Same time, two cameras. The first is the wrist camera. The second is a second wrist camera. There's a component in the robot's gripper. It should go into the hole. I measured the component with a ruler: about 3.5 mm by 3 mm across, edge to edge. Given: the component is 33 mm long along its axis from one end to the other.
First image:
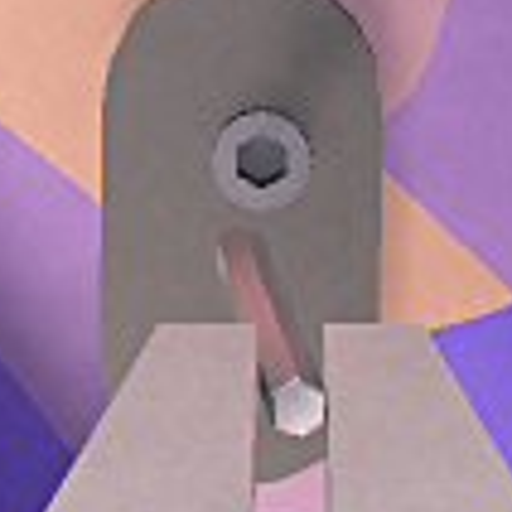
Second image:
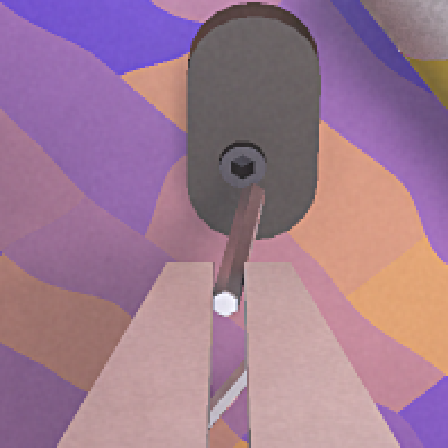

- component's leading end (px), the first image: (238, 248)
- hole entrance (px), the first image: (261, 161)
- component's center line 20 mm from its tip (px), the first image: (272, 339)
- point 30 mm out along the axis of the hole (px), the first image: (256, 230)
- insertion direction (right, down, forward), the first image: [-0.01, 0.00, 1.00]
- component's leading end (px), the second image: (253, 194)
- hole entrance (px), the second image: (242, 167)
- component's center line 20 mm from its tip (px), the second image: (237, 256)
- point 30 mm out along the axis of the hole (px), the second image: (245, 273)
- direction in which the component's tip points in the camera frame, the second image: [0.11, -0.25, 0.96]
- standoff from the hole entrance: 15 mm
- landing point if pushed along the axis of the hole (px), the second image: (251, 145)
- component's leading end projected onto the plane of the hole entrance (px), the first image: (243, 211)
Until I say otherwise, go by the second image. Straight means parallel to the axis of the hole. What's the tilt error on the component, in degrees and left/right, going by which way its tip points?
7° right
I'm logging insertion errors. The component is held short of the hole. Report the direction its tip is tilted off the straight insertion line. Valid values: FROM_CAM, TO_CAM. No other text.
FROM_CAM
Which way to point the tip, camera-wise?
Toward the camera.
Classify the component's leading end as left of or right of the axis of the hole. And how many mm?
1 mm right
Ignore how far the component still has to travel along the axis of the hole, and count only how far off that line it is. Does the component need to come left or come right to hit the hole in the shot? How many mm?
Left, 1 mm
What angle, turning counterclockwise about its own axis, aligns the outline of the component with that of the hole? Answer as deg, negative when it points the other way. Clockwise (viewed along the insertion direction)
-1
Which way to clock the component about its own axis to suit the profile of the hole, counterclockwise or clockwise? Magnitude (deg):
1° clockwise
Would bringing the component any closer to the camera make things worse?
Yes
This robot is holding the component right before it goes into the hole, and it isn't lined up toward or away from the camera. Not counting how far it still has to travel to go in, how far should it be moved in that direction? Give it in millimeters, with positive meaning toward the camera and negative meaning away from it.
-4 mm
